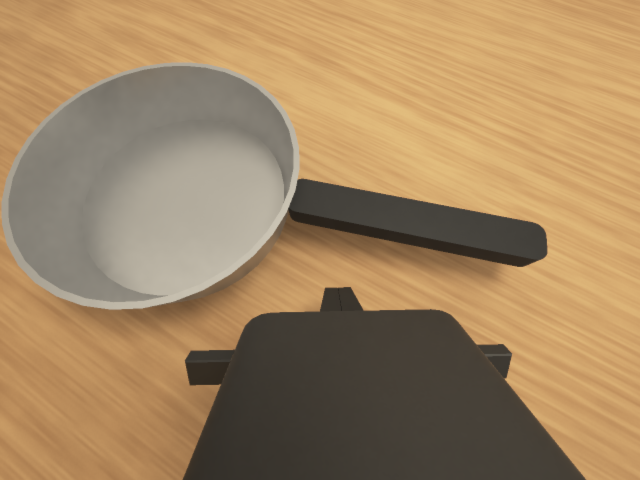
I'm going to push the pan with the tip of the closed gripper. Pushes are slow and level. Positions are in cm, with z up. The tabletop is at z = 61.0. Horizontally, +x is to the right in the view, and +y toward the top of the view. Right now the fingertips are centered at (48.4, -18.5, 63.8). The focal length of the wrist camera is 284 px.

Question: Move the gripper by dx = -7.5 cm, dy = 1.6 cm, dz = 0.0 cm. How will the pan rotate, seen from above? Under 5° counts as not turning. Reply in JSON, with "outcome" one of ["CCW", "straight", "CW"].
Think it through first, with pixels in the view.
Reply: The push goes from (337, 293) to (202, 264).
In the view, it goes mostly left.
The center of mass is at (192, 191). Projected to the push's height, it's at (182, 179).
The push's line passes below the center of mass.
Pushing left, below the center of mass, turns it clockwise.
Answer: {"outcome": "CW"}
